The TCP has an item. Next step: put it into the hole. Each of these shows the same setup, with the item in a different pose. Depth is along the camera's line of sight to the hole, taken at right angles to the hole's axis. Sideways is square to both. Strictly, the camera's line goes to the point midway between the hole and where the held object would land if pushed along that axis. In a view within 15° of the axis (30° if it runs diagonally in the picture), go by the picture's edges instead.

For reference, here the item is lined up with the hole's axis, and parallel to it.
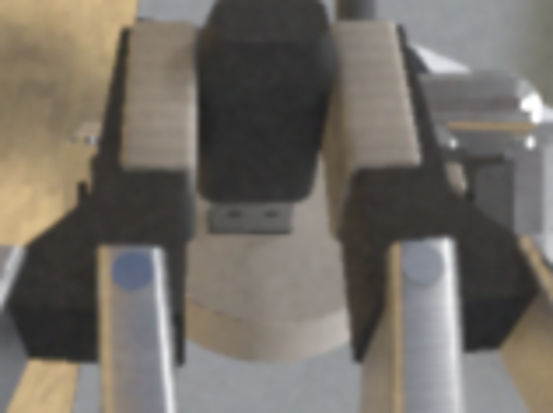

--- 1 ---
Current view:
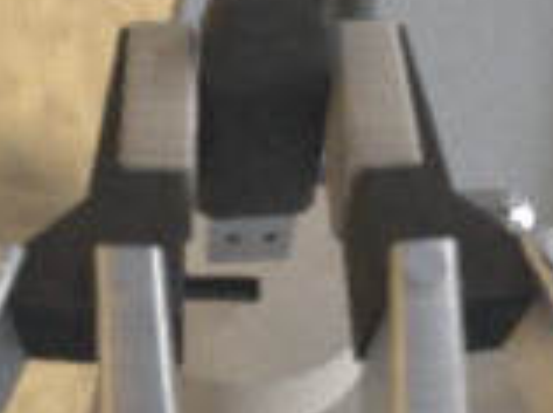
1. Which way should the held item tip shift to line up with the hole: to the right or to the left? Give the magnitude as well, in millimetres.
left, 3.9 mm
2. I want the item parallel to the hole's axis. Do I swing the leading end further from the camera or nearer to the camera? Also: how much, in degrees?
further, 3.1 degrees
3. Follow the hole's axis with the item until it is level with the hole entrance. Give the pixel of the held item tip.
(243, 289)

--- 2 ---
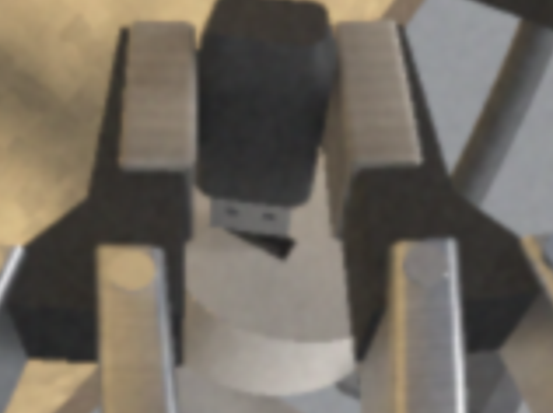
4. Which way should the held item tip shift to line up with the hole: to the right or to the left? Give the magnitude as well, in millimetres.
right, 1.5 mm
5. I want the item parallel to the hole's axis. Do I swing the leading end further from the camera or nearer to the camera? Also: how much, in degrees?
nearer, 13.8 degrees
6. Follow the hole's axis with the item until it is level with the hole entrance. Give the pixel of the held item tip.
(245, 230)

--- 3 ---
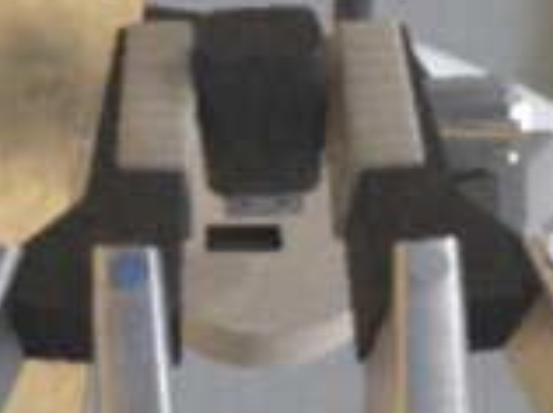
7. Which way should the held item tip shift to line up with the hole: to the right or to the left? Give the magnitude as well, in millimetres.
left, 2.8 mm
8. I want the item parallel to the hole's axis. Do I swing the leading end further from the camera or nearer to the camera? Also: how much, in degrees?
nearer, 4.8 degrees
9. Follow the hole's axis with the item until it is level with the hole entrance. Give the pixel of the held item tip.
(260, 236)

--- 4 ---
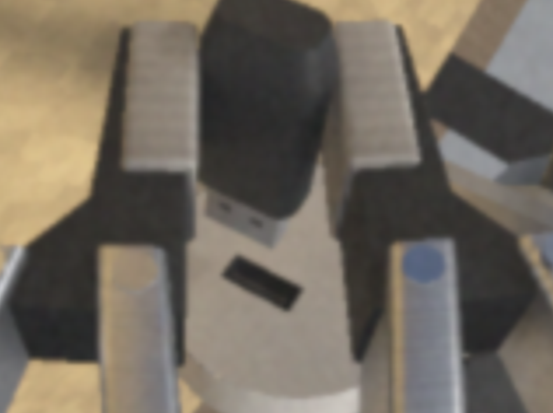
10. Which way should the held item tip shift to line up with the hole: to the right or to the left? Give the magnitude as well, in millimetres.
right, 3.7 mm
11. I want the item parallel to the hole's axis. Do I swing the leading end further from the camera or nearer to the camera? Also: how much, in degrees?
further, 1.2 degrees
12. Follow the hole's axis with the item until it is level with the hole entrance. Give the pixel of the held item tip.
(241, 257)

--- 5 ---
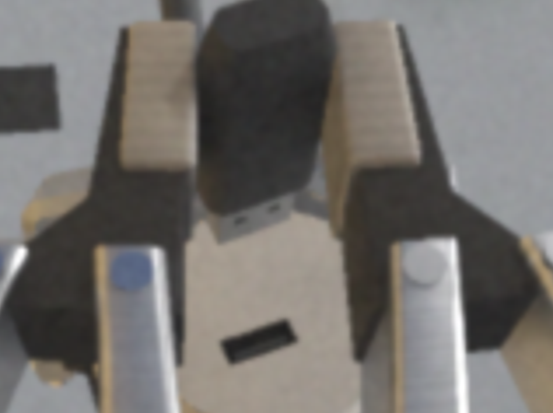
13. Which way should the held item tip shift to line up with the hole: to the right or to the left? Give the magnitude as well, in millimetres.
right, 5.9 mm
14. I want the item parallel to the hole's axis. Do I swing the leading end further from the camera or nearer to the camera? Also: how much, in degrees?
nearer, 0.9 degrees
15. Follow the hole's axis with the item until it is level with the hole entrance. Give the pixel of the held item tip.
(234, 294)

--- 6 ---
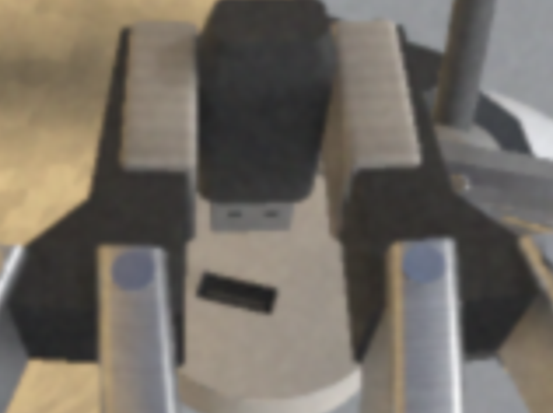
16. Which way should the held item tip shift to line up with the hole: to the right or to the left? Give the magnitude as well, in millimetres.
left, 1.0 mm
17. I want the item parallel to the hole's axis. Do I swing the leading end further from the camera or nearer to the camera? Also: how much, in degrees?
further, 1.4 degrees
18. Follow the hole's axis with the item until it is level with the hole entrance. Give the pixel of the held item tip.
(246, 260)
